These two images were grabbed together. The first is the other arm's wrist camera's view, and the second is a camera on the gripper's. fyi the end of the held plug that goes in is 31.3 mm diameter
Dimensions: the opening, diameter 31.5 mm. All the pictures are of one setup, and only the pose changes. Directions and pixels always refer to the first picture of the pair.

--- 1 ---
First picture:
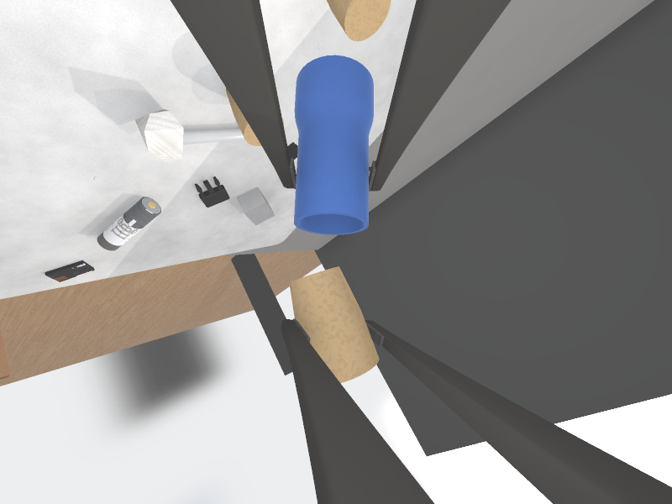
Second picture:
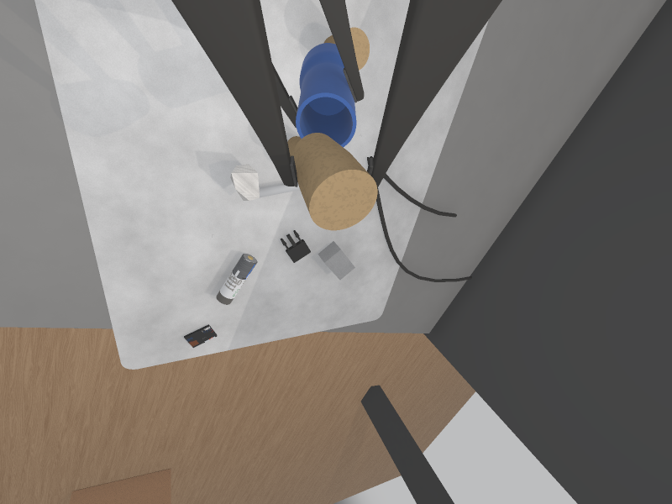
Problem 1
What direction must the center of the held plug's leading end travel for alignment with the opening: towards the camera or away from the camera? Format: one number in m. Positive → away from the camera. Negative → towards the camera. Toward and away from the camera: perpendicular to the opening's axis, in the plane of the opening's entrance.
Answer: -0.002
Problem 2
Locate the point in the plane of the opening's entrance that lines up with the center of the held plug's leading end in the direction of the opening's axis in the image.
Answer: [316, 225]
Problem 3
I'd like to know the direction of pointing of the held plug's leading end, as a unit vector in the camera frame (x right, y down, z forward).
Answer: [-0.31, -0.95, 0.09]

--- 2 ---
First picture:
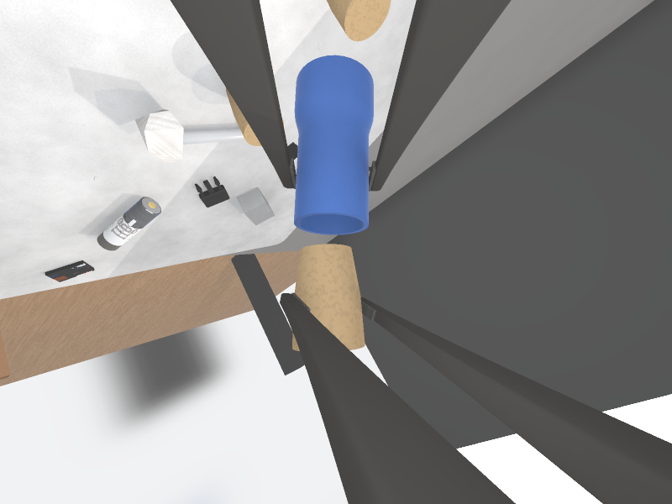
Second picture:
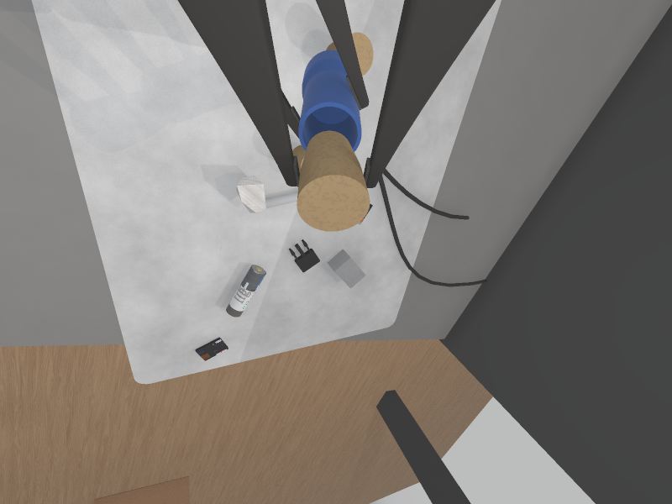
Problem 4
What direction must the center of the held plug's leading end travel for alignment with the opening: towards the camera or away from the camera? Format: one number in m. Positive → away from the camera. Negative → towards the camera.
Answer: -0.003
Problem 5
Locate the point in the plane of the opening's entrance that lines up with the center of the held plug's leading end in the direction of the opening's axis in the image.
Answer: [326, 226]
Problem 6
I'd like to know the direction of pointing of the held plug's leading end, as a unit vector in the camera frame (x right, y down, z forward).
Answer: [-0.03, -0.98, 0.18]
